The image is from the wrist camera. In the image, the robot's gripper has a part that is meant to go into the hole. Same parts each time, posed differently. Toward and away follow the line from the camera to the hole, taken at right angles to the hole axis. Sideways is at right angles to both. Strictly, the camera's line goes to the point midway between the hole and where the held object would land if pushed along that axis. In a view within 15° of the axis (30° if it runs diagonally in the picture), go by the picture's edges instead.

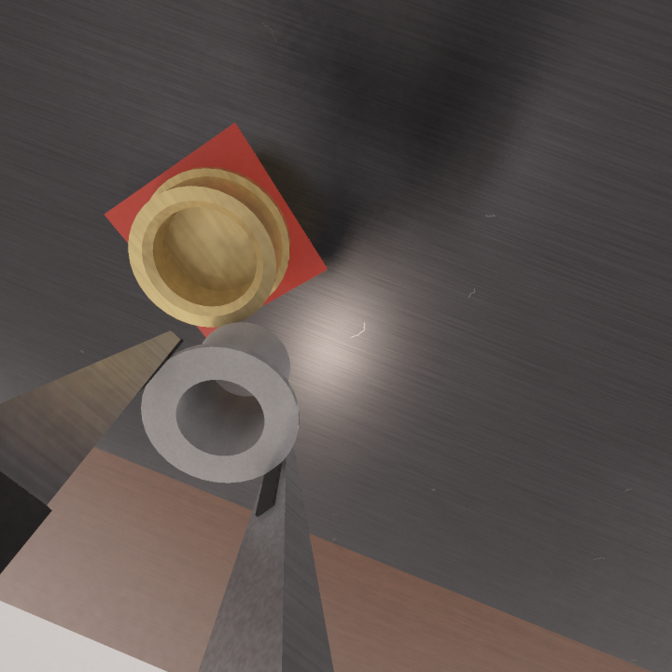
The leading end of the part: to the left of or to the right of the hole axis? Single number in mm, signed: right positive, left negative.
22
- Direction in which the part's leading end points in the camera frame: [0.00, -0.36, 0.93]

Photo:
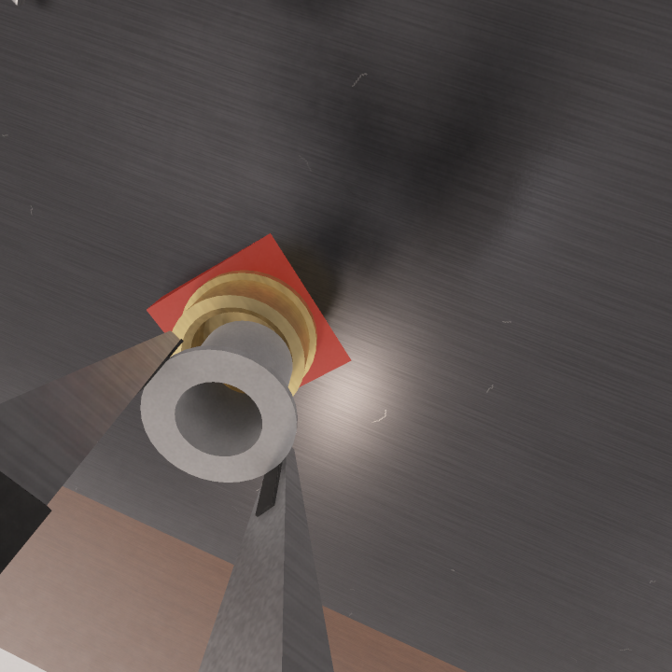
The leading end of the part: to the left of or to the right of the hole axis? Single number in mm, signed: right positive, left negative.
3
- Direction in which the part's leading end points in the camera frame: [0.04, -0.39, 0.92]

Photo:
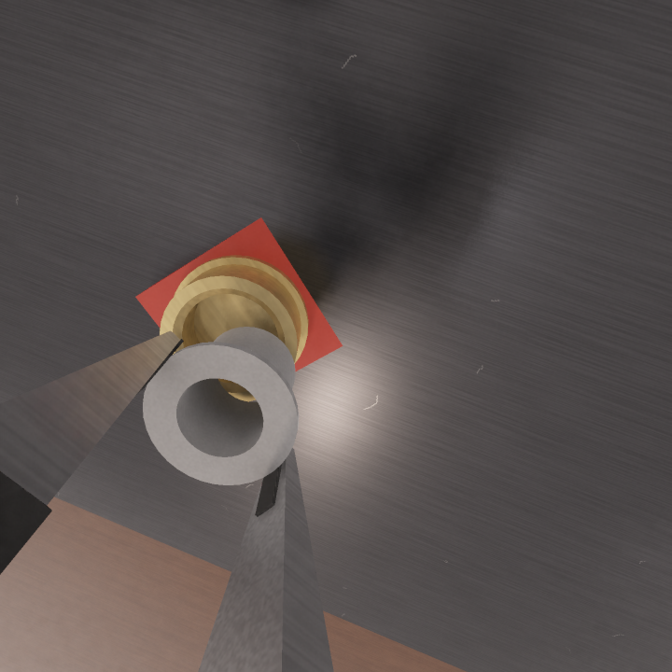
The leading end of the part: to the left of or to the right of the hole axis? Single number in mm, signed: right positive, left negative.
8
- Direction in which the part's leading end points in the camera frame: [0.06, -0.31, 0.95]

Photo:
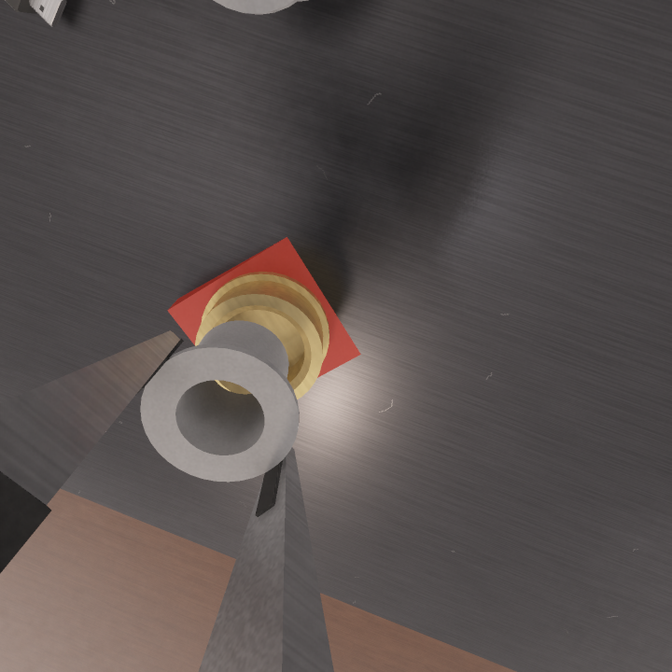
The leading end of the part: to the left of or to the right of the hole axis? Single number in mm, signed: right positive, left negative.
-3
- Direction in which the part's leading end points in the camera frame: [-0.02, -0.38, 0.92]

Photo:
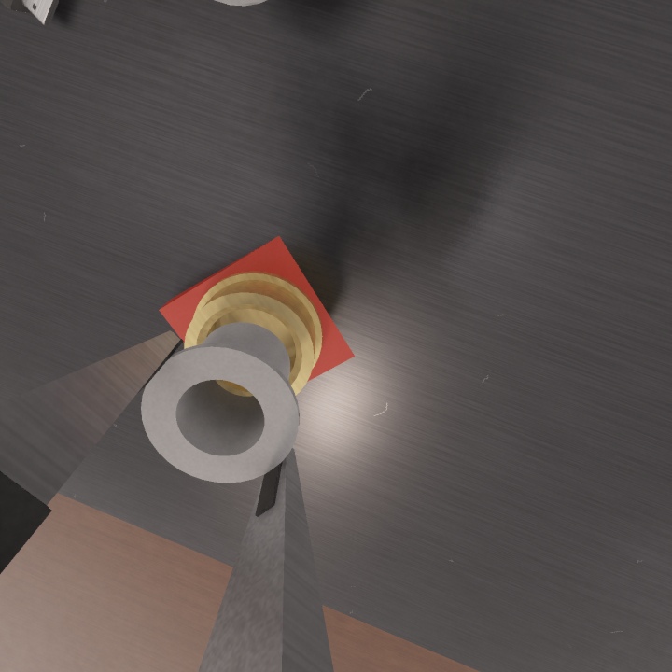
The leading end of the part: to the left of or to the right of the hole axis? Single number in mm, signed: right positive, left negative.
0
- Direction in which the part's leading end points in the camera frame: [0.00, -0.36, 0.93]

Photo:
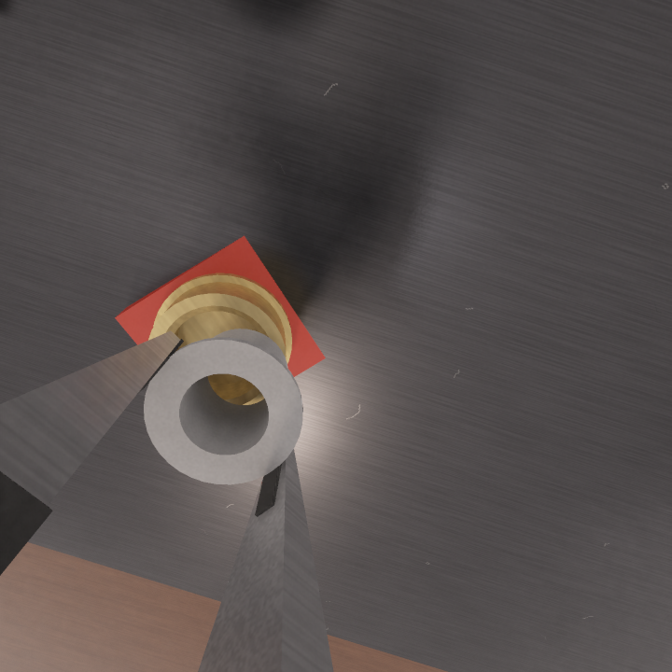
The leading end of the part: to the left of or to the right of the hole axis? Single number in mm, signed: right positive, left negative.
7
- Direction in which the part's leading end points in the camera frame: [-0.06, -0.25, 0.97]

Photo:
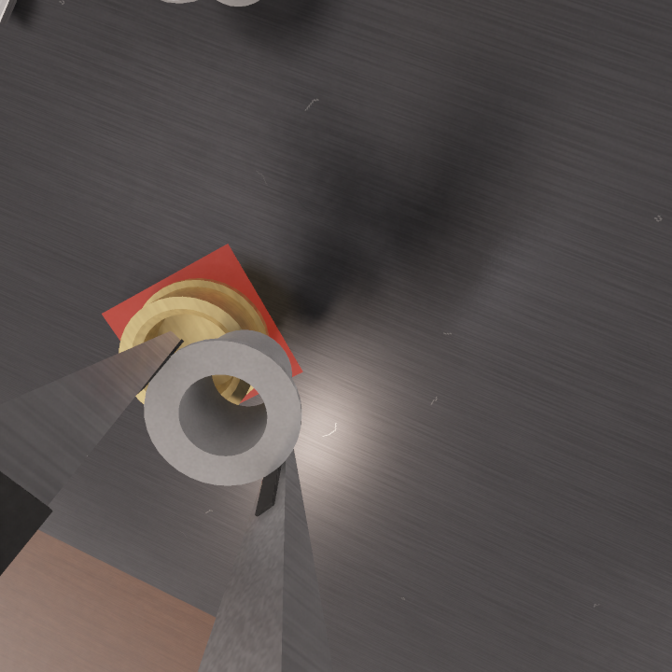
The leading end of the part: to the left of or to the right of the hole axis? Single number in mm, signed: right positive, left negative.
17
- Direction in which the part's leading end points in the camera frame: [-0.01, -0.25, 0.97]

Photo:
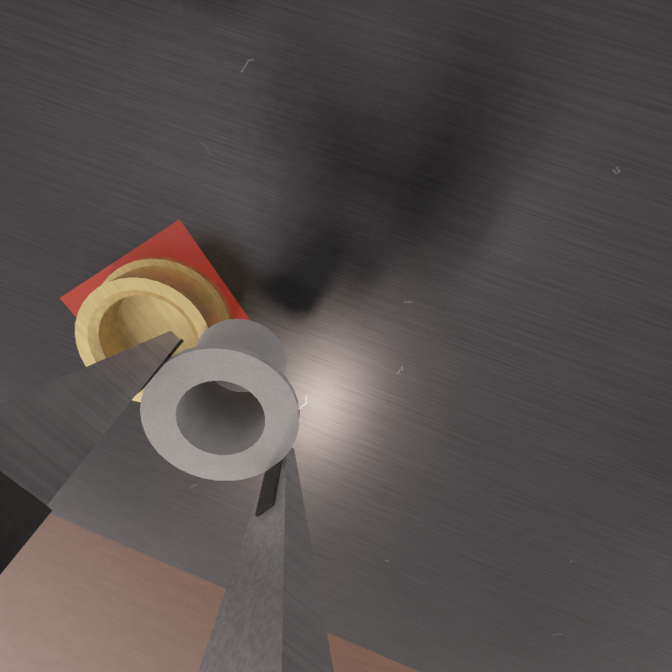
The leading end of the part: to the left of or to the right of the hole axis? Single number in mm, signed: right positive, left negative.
26
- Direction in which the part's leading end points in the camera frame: [-0.04, -0.40, 0.91]
